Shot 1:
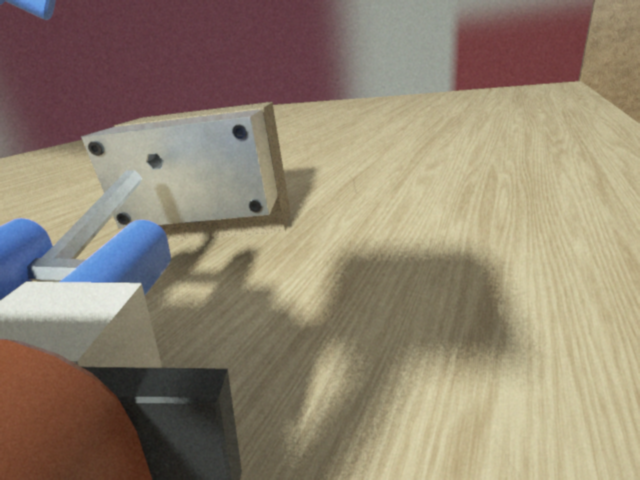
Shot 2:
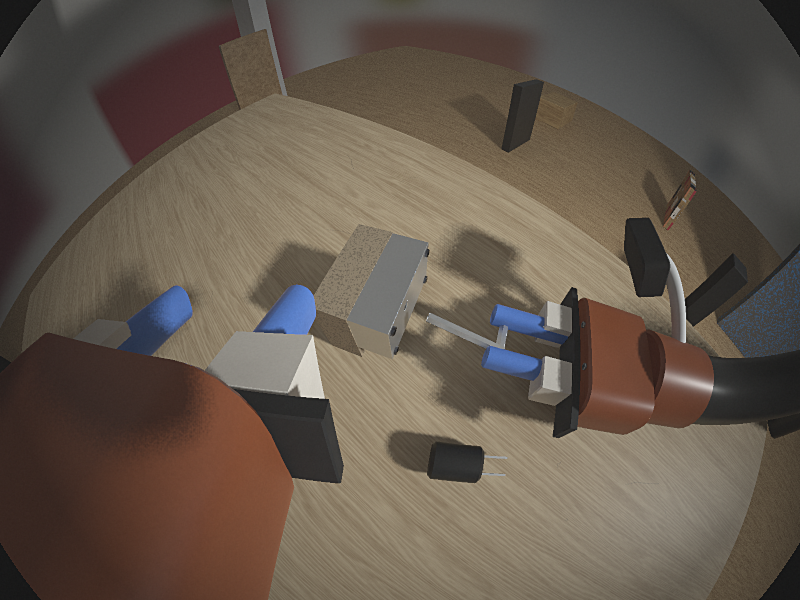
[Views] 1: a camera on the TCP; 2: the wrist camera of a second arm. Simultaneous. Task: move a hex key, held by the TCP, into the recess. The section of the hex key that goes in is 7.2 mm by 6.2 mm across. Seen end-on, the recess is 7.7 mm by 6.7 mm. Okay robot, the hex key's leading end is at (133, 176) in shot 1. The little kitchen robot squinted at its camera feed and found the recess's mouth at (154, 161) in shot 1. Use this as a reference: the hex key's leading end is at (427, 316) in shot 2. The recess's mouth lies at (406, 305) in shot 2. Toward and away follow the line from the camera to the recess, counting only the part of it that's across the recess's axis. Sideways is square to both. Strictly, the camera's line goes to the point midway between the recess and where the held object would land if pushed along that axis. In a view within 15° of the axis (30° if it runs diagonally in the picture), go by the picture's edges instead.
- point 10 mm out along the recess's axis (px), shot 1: (144, 167)
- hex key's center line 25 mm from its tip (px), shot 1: (102, 211)
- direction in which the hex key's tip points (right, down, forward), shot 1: [0.04, -0.63, 0.78]
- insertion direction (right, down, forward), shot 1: [0.04, -0.45, 0.89]
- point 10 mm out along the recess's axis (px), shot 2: (420, 310)
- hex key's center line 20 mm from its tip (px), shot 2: (454, 329)
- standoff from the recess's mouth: 16.1 mm
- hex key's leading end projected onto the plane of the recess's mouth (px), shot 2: (405, 309)
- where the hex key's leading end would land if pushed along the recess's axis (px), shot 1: (151, 166)
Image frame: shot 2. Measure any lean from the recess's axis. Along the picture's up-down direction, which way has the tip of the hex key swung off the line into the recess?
Upward
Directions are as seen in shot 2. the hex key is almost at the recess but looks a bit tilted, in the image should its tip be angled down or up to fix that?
its tip should be angled down.
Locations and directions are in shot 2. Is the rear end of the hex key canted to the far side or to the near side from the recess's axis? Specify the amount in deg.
10.4 degrees to the far side
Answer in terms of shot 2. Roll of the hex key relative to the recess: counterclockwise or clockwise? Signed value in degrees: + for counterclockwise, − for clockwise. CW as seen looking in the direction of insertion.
-7.3
